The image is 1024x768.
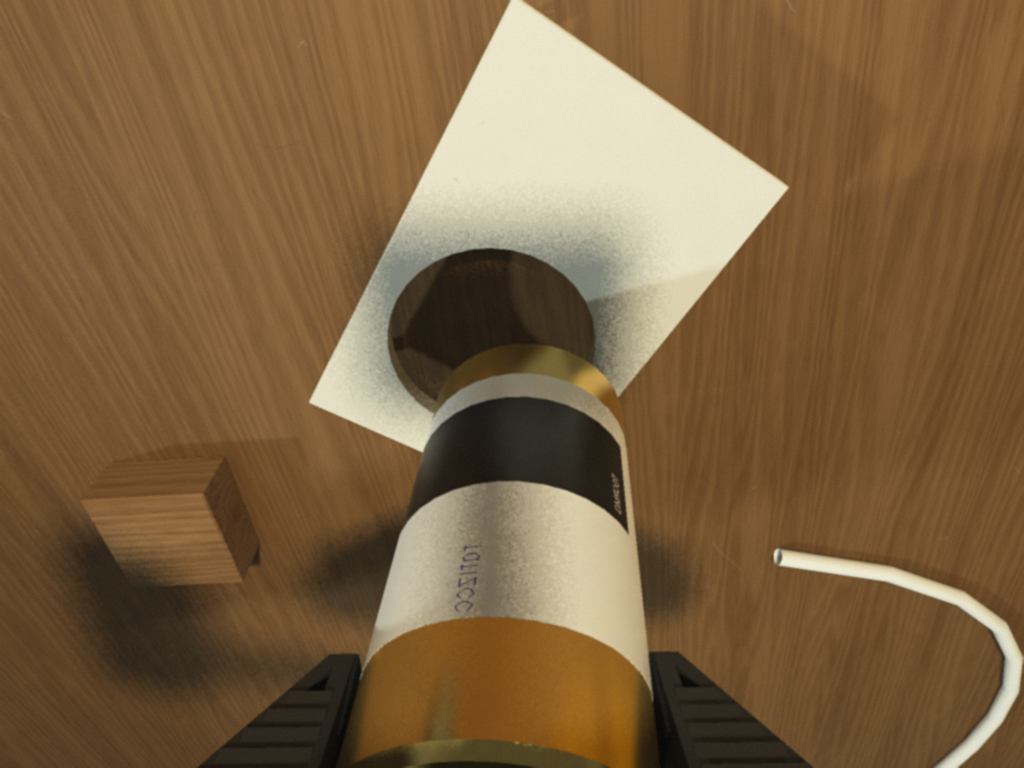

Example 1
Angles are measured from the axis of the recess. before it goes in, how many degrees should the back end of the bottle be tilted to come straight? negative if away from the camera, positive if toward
+2°
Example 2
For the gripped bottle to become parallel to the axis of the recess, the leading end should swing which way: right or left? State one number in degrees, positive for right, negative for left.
-4
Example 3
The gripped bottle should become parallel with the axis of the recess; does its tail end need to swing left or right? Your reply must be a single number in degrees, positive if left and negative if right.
-4
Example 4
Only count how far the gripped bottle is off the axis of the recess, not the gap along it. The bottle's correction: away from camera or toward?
Toward the camera.
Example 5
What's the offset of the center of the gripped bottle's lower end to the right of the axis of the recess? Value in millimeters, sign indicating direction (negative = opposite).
10.8
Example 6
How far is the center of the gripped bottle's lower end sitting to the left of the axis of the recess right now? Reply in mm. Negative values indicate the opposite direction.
-10.8
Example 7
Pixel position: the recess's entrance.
[492, 347]
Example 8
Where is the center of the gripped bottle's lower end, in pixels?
[528, 419]
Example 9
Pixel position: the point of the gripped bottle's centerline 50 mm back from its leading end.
[517, 553]
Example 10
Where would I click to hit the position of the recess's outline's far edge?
[492, 430]
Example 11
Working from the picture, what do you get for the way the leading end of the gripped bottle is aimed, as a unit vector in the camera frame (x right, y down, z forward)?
[0.06, -0.59, 0.81]
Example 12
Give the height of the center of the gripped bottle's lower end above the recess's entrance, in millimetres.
9.3 mm
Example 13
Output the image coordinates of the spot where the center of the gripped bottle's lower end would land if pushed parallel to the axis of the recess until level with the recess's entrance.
[528, 401]
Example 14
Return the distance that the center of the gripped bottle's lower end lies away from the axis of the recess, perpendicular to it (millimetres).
21.6 mm
